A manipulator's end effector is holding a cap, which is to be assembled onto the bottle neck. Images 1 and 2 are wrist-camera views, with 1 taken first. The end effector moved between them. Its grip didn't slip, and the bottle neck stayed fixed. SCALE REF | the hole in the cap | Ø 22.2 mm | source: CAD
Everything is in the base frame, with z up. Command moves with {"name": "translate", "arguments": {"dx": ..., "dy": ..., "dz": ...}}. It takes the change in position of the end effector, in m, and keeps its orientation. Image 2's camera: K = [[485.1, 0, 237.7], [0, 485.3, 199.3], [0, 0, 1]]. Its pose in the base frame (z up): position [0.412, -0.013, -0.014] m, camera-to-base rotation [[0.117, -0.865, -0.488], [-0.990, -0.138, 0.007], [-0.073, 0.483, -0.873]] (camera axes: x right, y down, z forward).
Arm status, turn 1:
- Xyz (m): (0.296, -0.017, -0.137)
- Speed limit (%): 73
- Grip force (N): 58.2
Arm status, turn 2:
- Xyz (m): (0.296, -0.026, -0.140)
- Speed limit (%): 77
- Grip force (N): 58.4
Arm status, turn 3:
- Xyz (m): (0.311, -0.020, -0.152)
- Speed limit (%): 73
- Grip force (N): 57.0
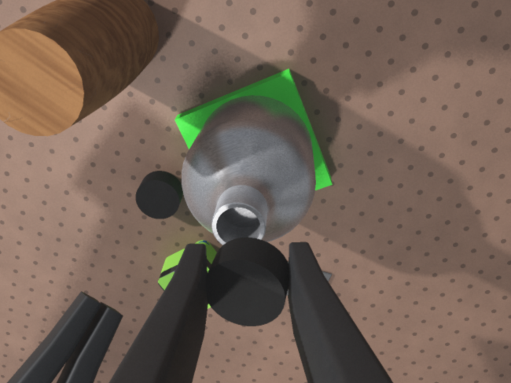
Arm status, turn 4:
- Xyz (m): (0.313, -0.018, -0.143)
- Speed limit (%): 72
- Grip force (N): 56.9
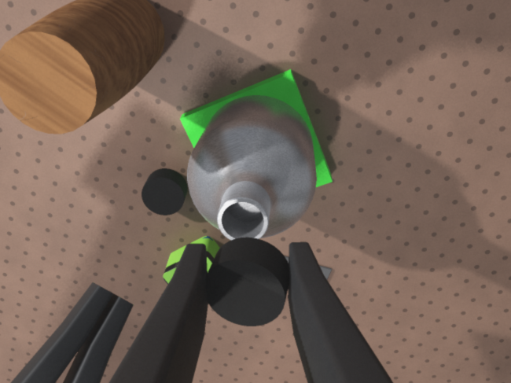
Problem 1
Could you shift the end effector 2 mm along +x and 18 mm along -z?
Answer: {"name": "translate", "arguments": {"dx": 0.002, "dy": 0.000, "dz": -0.018}}

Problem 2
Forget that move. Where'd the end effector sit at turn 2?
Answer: (0.296, -0.026, -0.140)
